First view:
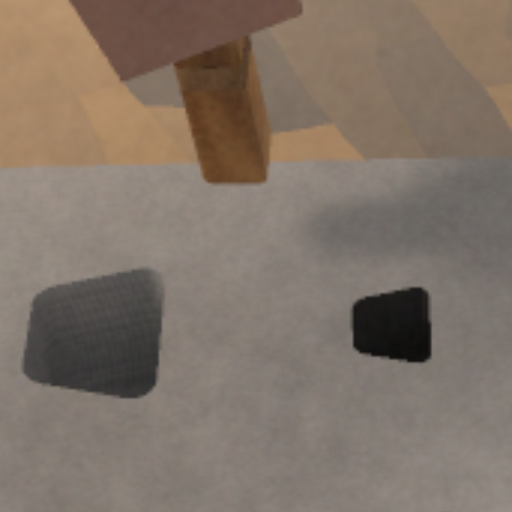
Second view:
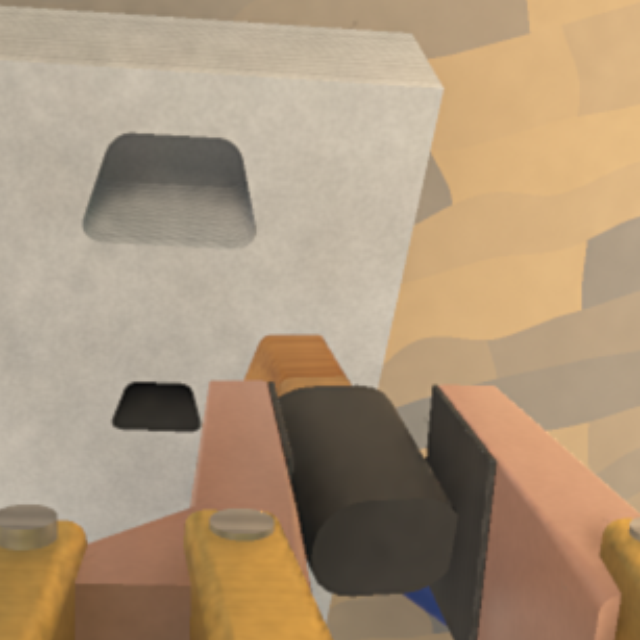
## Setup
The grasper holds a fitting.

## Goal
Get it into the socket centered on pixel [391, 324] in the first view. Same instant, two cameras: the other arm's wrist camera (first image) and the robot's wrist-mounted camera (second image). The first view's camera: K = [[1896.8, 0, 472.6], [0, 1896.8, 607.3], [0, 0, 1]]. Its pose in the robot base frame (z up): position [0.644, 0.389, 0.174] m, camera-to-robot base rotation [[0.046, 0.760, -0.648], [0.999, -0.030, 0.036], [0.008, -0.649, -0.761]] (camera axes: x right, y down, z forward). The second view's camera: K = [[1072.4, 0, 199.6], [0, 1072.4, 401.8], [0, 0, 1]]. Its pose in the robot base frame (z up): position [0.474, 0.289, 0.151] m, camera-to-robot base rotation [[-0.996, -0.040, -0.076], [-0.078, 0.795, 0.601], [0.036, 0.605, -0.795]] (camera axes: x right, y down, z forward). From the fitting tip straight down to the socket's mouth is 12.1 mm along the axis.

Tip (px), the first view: [237, 162]
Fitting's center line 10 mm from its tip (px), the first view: [219, 87]
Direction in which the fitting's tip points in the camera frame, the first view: [0.13, 0.73, 0.67]
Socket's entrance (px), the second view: [157, 407]
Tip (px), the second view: [289, 360]
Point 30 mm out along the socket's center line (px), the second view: [158, 547]
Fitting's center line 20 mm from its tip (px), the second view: [329, 437]
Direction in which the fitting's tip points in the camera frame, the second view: [-0.17, -0.49, 0.85]
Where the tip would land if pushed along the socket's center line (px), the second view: [280, 311]
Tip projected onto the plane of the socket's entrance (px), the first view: [246, 241]

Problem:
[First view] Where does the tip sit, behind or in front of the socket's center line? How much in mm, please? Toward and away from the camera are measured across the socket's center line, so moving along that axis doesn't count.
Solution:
Behind, 17.6 mm

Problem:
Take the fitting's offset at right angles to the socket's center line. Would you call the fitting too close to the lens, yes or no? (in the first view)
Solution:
No

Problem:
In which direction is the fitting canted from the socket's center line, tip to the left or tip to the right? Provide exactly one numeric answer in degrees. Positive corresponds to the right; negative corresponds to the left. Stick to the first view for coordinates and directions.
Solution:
7

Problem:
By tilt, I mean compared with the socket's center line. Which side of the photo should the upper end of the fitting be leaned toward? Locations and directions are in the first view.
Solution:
The right.

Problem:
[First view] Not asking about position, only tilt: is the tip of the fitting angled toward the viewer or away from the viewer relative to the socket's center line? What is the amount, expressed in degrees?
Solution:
Toward, 8 degrees

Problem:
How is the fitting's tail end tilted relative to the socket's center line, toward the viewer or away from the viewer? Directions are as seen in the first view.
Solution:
Away

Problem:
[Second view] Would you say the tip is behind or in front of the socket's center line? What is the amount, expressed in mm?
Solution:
In front, 15.3 mm

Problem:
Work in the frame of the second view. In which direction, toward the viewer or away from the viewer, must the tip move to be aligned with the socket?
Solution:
Away
